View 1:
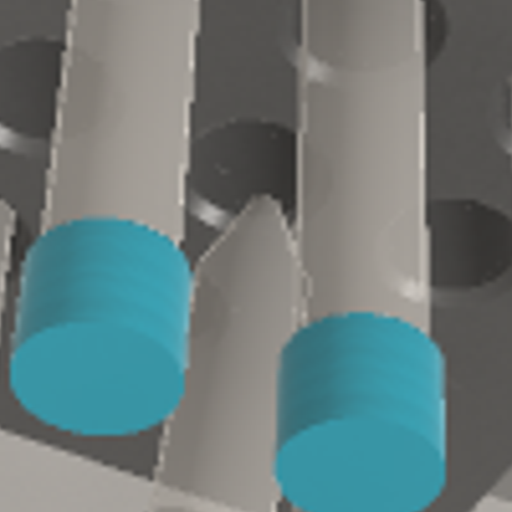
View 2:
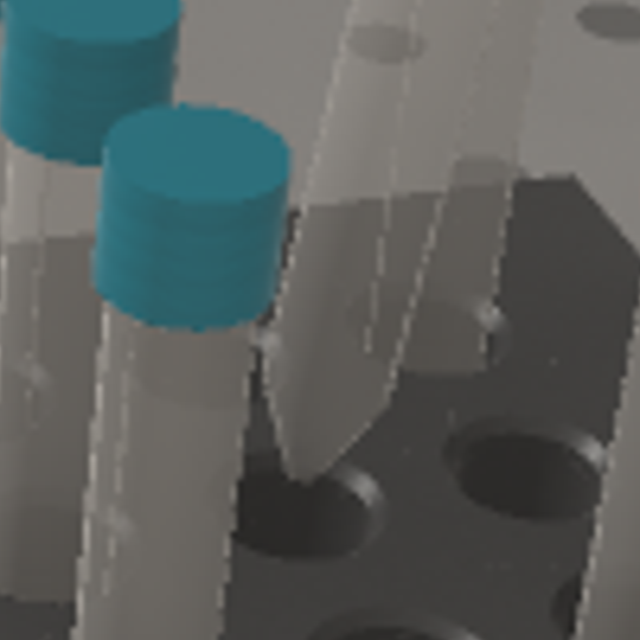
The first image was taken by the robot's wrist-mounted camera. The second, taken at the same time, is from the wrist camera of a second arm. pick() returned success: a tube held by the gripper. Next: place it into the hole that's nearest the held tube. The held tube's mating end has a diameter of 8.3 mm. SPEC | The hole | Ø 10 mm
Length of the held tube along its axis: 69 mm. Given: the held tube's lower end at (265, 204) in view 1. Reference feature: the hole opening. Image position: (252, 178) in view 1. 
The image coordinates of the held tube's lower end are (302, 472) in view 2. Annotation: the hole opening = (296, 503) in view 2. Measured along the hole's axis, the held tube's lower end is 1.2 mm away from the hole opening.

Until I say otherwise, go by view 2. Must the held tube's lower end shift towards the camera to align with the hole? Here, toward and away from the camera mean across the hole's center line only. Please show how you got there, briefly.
View 2: leading end at (302, 472), hole at (296, 503)
View 1: leading end at (265, 204), hole at (252, 178)
Let g be the gap along the axis, d the offset away from view 2's camera, and s the offset to the right in view 2
s ≈ 0.1 mm
In view 2 it looks 2.1 mm out along the axis: 0.8 g + 0.6 d = 2.1
In view 1 it looks 1.0 mm across the axis (right is positive): 0.63 d - 0.78 s = 1.0
Solving: g = 1.3 mm, d = 1.7 mm
Answer: yes
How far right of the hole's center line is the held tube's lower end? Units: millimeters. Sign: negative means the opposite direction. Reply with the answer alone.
+0.1
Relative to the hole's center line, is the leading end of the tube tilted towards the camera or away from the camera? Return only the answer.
away
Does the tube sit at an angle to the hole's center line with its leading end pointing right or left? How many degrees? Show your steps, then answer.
Leading end at (302, 472)
30 mm back along its center line: (403, 86)
If it were straight, that would be at (356, 70)
The difference has a component of 48.3 px right
At about 16.74 px/mm, that's 48.3 / 16.74 = 2.9 mm
Its tail end leans asin(2.9 / 30) = 6° that way, so its leading end points left
Answer: 6° left
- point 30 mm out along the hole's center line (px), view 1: (236, 506)
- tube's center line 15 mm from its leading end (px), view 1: (238, 363)
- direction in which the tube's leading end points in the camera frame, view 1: [0.17, -0.70, 0.69]
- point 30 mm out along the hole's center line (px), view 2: (350, 102)
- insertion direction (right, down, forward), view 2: [-0.11, 0.84, 0.54]
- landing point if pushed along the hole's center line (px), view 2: (300, 487)
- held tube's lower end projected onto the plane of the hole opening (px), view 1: (265, 192)
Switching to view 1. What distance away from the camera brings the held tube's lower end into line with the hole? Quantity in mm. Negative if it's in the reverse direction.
-1.5
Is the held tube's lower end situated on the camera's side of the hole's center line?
no
